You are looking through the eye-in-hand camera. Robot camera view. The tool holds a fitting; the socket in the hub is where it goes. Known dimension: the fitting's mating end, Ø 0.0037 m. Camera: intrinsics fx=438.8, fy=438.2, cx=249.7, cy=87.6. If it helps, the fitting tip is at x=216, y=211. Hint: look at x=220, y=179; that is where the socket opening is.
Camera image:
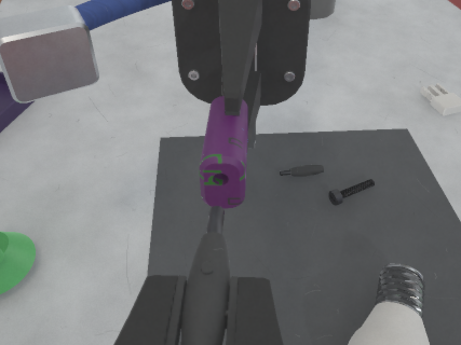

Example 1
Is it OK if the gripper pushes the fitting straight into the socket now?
Yes. It's lined up and straight, so guide it straight in.
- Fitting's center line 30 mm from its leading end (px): x=202, y=336
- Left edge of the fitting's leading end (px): x=209, y=210
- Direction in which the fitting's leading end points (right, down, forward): [0.02, -0.52, 0.85]
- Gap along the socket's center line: 11 mm
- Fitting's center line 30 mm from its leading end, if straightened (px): x=202, y=336
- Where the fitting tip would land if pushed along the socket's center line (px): x=220, y=179
